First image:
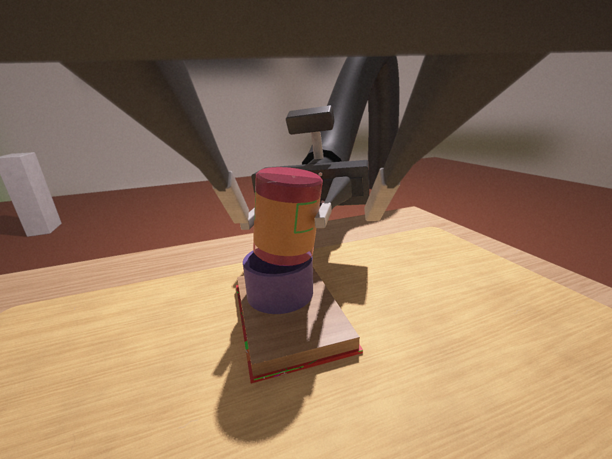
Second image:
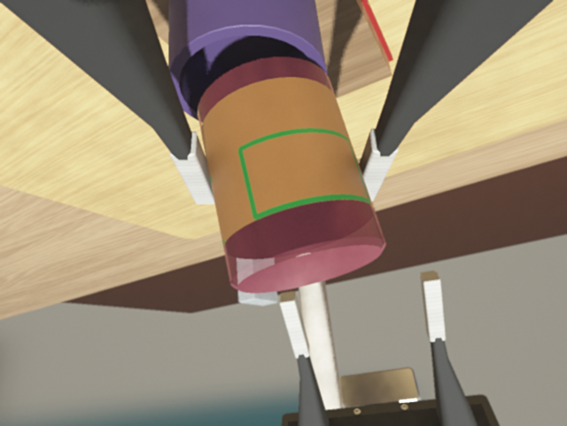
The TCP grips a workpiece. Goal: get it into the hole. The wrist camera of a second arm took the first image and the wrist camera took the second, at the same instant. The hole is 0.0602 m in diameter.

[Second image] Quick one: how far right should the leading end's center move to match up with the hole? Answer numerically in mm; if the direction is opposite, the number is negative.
-6.3
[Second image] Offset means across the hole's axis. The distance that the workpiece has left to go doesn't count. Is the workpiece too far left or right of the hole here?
right
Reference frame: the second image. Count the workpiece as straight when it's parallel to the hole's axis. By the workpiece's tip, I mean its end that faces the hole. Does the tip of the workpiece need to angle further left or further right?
Further right
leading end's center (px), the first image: (283, 250)
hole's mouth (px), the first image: (277, 258)
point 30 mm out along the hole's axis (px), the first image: (275, 230)
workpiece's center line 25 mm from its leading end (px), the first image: (285, 227)
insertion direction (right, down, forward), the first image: [0.03, 0.92, 0.38]
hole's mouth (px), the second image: (249, 88)
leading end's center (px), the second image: (264, 103)
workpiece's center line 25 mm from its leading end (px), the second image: (278, 152)
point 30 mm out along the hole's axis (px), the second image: (253, 147)
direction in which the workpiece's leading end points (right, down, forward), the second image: [-0.23, -0.91, 0.35]
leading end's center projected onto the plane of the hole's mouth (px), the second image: (263, 86)
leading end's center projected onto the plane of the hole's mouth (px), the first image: (283, 258)
